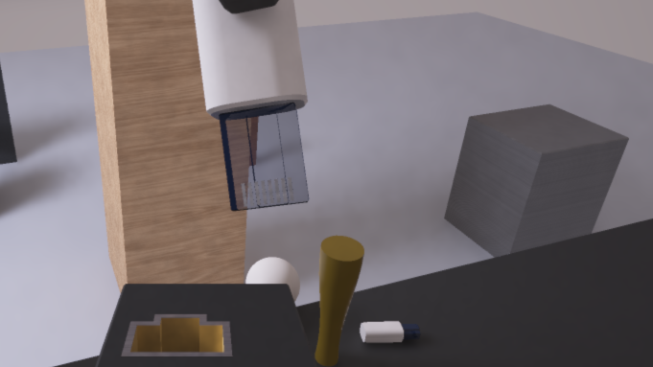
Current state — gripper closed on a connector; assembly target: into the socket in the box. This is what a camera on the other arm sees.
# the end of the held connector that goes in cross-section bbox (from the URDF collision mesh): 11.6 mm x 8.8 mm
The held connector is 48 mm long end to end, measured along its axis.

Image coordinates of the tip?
(271, 206)
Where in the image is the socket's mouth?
(178, 338)
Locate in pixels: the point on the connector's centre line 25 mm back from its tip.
(250, 48)
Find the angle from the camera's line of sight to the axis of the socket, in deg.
61°
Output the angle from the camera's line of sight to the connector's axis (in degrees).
88°
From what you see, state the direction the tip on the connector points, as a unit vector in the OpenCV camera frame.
[0.13, 0.99, -0.07]
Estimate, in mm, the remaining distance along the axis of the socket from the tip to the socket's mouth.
14.9 mm
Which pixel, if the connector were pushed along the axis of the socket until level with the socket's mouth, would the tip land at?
(269, 296)
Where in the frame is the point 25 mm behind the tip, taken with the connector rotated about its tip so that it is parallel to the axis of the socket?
(275, 40)
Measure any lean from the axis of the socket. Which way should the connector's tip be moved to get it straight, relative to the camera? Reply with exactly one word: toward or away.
away
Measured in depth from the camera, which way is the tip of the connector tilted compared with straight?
Toward the camera
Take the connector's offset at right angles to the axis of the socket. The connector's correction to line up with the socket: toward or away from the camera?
Toward
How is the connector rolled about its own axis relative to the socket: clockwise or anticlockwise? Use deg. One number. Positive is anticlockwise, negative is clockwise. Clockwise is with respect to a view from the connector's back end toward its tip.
-10
